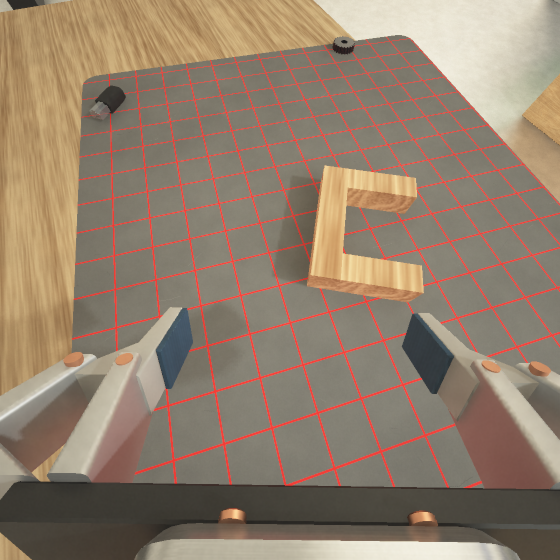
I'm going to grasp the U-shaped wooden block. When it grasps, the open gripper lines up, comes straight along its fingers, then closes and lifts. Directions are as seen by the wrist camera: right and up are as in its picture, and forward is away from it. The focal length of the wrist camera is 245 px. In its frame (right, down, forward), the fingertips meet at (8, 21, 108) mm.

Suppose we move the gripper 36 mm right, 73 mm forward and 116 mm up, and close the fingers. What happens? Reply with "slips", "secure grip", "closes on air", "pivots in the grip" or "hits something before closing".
closes on air
